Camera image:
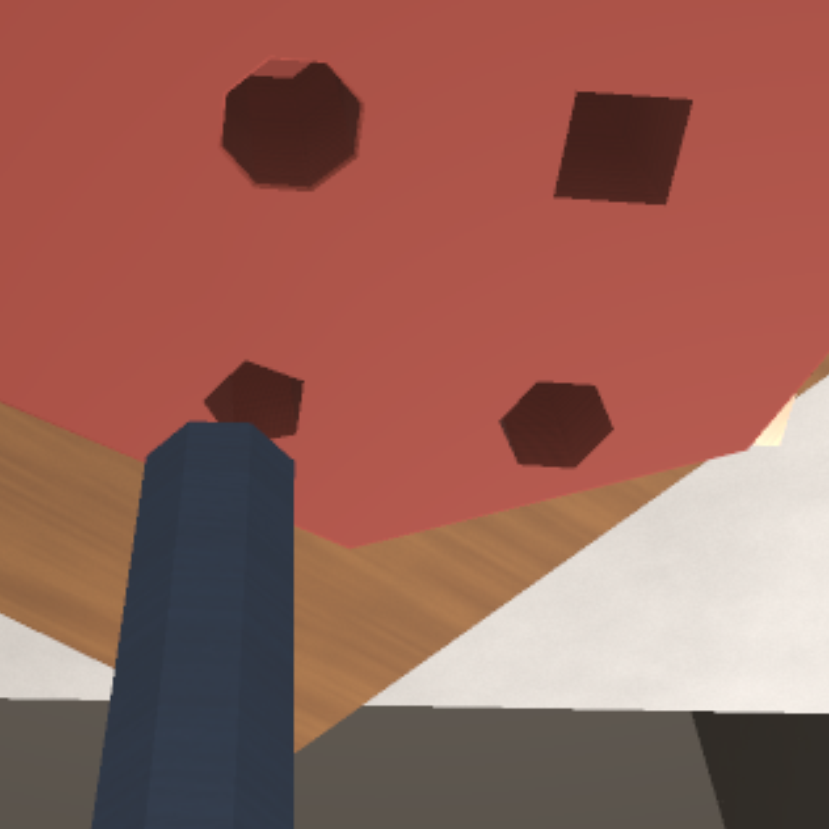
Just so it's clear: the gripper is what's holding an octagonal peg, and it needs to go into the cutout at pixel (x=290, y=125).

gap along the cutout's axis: 37.5 mm
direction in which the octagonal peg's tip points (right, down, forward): [0.09, -0.49, 0.87]
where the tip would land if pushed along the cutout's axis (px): [214, 317]
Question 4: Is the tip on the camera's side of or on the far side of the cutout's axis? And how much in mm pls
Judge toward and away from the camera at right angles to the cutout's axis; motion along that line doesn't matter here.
far side, 27.2 mm
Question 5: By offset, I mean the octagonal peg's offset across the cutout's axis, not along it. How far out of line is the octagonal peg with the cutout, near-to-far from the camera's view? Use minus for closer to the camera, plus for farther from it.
+27.2 mm
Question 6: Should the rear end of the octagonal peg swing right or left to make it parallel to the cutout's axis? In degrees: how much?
right, 4°
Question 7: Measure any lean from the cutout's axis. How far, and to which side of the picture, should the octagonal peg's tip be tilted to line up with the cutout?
4° to the left
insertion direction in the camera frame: [0.02, -0.49, 0.87]
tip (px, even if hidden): [220, 478]
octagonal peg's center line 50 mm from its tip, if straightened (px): [232, 813]
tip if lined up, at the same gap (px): [312, 261]
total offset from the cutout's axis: 29.9 mm
